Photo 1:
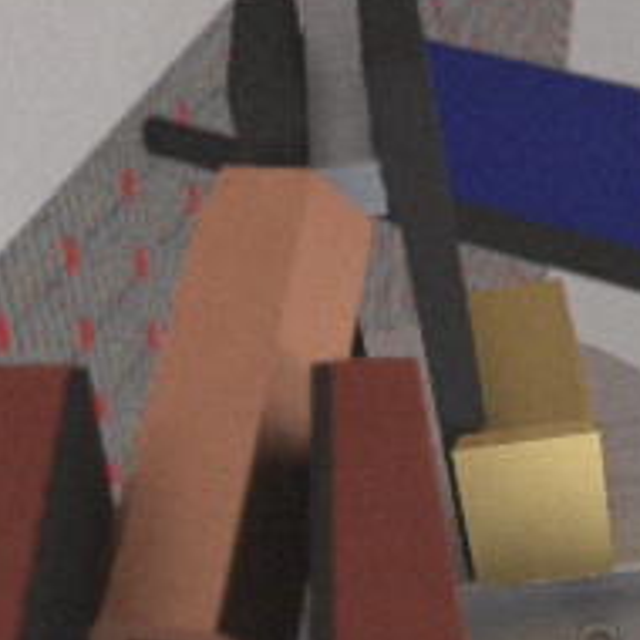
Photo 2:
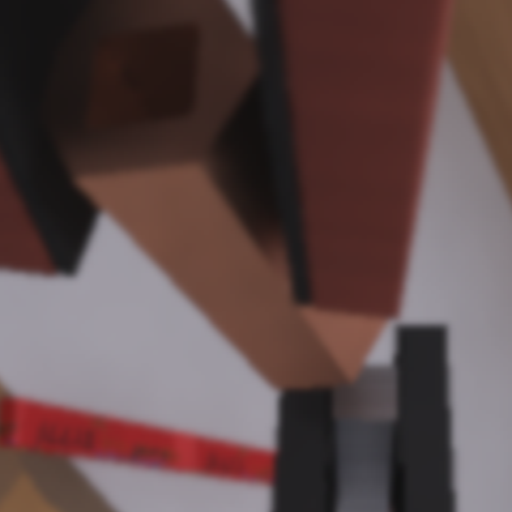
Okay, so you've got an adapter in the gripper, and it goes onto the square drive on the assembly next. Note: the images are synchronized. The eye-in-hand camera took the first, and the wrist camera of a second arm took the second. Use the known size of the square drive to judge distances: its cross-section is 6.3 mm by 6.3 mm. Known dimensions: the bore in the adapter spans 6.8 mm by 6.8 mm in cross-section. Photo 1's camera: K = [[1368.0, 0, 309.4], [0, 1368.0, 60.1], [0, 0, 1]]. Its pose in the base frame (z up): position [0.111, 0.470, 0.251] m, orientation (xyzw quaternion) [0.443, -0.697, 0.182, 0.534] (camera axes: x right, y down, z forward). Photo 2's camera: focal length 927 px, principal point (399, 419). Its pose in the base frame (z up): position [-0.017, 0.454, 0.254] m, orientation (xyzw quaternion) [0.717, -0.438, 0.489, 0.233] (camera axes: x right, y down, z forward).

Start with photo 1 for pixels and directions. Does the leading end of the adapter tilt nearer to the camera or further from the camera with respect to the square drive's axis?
nearer

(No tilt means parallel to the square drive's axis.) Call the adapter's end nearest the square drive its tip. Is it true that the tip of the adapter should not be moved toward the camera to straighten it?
Yes

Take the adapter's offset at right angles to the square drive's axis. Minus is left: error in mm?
-5.4 mm

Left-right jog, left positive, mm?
-5.4 mm

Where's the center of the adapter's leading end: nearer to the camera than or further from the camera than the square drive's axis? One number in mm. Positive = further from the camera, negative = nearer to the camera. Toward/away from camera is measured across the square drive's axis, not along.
-3.1

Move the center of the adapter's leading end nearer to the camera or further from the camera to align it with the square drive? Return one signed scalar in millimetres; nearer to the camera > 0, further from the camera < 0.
-3.1

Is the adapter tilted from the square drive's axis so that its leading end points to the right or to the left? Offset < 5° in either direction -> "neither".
right

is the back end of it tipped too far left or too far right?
left
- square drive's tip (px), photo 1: (347, 192)
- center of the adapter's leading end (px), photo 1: (284, 213)
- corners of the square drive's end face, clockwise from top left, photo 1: (305, 171), (376, 160), (387, 213), (318, 224)
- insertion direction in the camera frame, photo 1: [-0.02, -0.58, 0.81]
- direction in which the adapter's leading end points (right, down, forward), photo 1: [0.18, -0.75, 0.64]
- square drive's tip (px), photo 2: (364, 391)
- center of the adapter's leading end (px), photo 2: (314, 323)
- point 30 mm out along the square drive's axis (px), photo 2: (367, 172)
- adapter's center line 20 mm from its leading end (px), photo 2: (241, 217)
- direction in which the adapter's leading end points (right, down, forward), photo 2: [0.19, 0.31, 0.93]
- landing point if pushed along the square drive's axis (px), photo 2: (317, 358)
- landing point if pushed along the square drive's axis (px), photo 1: (284, 167)

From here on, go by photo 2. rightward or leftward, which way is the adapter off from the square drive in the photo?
leftward

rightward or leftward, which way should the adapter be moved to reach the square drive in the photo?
rightward
